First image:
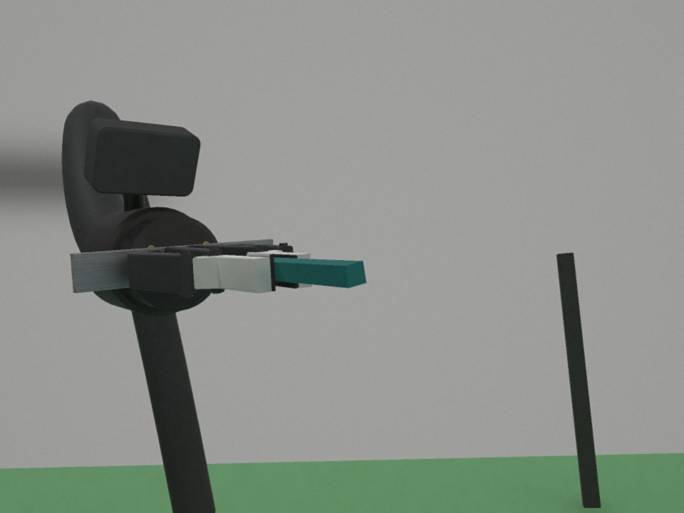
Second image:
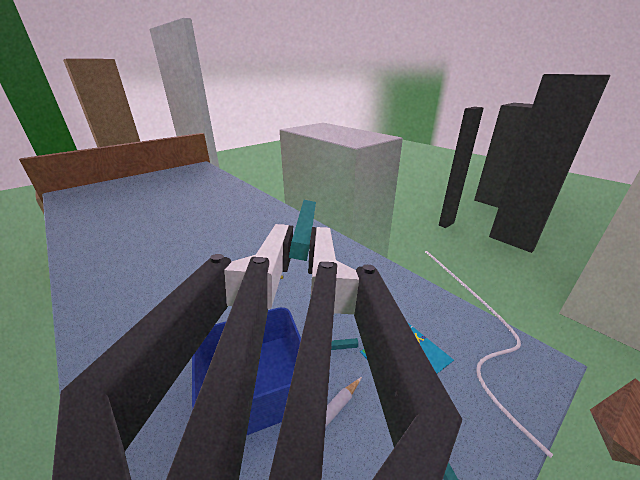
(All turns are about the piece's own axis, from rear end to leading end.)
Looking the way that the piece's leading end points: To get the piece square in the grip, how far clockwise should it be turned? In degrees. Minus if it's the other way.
-7
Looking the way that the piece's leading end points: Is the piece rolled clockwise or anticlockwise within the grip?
Clockwise
